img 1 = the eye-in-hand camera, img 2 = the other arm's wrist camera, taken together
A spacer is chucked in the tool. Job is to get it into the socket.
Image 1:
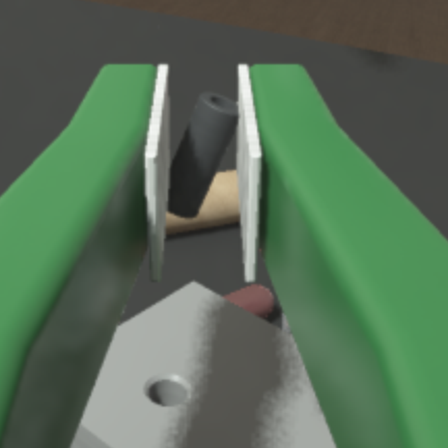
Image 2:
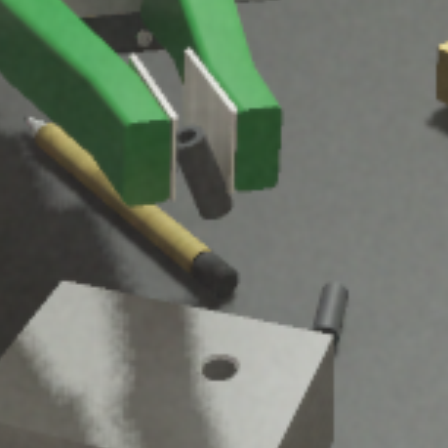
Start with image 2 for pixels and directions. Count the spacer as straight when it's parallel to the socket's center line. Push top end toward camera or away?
away
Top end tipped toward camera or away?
toward
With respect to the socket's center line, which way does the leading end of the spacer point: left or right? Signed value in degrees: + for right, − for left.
15
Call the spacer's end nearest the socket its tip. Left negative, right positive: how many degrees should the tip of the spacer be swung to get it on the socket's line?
-15°
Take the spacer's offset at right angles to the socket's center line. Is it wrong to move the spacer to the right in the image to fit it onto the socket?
Yes
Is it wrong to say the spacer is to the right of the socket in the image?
No
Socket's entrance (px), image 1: (167, 389)
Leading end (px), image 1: (177, 205)
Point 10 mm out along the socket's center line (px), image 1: (171, 353)
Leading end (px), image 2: (216, 207)
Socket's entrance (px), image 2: (219, 367)
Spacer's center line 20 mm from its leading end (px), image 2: (187, 137)
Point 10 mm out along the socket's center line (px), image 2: (217, 332)
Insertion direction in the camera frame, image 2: [0.06, 0.88, 0.47]
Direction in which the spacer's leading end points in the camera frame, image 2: [0.32, 0.77, 0.55]
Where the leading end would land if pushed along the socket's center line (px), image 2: (224, 367)
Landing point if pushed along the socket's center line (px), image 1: (161, 387)
